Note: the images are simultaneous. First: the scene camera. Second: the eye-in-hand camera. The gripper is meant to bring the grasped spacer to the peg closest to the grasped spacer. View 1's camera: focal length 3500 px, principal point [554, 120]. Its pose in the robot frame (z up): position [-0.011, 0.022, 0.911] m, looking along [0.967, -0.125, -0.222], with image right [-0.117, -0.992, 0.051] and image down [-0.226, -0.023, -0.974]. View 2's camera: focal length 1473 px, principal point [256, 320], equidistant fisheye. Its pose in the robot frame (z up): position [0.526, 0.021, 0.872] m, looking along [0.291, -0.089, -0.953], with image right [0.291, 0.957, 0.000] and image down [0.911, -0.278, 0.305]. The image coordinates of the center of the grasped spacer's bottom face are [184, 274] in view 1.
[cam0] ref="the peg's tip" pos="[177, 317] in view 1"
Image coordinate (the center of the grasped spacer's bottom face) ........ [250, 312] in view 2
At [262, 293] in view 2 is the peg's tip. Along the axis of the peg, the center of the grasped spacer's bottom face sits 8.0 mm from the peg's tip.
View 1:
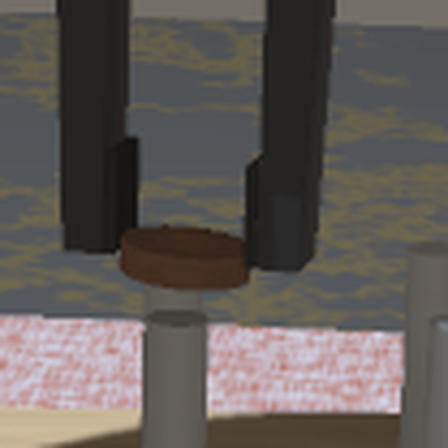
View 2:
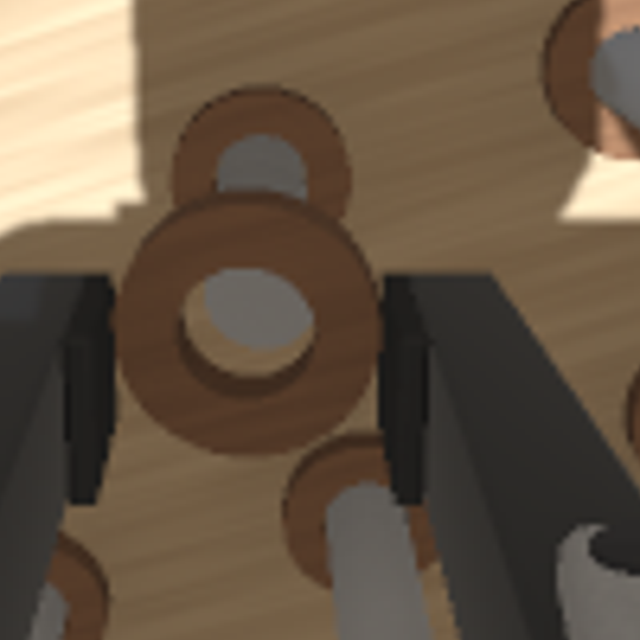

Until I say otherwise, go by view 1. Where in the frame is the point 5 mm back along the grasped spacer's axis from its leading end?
[187, 245]

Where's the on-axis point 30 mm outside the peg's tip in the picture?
[182, 145]

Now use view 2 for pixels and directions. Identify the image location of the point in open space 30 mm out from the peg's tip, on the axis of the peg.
[264, 414]

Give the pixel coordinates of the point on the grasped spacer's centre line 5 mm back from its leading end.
[246, 332]

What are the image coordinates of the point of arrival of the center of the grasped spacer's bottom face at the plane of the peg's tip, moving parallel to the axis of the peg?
[250, 286]

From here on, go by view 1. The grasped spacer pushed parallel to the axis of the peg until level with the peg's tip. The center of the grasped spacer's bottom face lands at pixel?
[183, 319]

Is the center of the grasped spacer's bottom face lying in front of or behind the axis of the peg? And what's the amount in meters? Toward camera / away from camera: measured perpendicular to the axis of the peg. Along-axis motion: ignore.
0.0010 m in front

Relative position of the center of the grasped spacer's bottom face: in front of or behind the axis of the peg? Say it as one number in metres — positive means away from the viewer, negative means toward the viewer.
-0.0010

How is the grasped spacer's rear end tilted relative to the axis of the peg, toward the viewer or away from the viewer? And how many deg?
1 degree away

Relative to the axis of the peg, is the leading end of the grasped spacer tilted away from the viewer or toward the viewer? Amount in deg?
1 degree toward

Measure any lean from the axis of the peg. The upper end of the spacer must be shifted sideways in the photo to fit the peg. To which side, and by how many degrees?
Left, 4°
